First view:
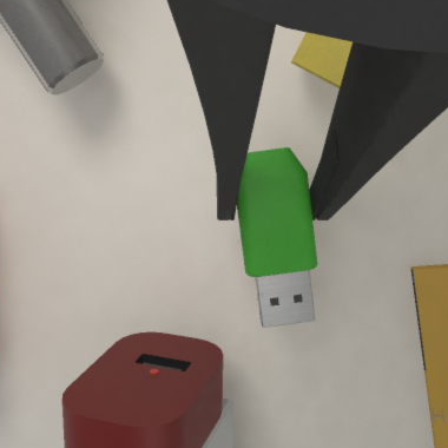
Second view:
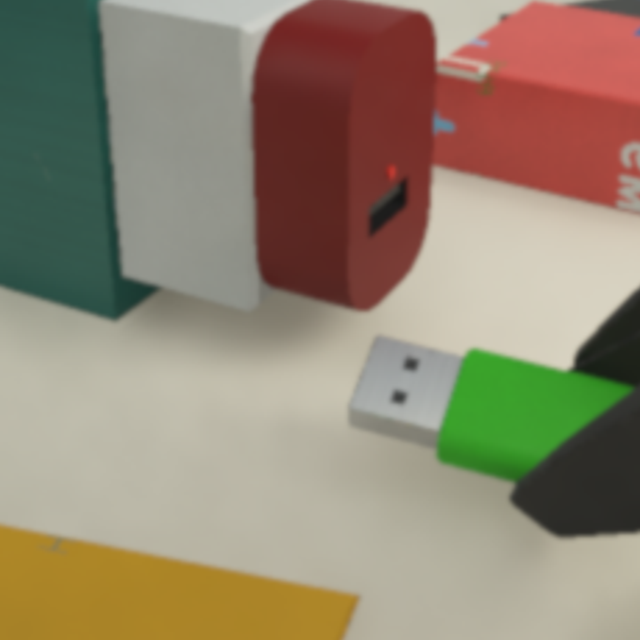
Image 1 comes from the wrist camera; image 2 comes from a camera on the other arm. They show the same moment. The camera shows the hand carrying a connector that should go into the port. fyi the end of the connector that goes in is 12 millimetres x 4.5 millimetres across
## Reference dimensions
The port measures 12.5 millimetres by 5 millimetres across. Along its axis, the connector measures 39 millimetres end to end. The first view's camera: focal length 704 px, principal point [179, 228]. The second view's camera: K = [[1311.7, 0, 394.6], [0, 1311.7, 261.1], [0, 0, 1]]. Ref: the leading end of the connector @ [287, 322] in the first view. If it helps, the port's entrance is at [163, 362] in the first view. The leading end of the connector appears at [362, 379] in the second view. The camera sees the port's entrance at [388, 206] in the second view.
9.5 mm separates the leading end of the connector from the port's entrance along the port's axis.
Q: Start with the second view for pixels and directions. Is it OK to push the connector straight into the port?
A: No. Swing the connector's rear end 12 deg toward the viewer, pivoting on its tip. Roll it 21 deg clockwise, as seen from its rear end. Move the connector 24 mm toward the top of the picture and 16 mm away from the viewer. Then guide it straight in.

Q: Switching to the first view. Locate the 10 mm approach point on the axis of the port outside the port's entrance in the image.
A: [162, 322]

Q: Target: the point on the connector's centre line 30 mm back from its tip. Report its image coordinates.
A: [272, 191]

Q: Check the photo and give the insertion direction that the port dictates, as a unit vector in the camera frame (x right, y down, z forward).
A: [0.00, 0.96, 0.28]

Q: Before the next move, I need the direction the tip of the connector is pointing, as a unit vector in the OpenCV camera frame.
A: [0.14, 0.98, 0.13]

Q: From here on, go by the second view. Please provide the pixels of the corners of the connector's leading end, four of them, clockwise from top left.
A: [376, 333], [376, 353], [348, 427], [347, 407]

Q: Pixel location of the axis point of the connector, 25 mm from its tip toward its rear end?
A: [553, 429]

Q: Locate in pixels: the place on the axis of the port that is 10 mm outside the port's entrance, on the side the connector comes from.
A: [452, 221]

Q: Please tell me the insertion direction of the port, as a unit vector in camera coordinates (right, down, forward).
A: [-0.90, -0.23, 0.38]

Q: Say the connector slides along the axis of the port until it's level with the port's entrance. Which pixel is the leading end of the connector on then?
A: [298, 360]

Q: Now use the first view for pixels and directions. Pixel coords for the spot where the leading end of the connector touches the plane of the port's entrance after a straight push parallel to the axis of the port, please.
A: [285, 359]

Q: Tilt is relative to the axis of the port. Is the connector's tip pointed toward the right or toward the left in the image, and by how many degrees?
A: Toward the right, 8°

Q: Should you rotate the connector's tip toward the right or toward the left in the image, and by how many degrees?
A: Toward the left, 8°

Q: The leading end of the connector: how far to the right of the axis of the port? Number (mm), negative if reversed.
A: 28
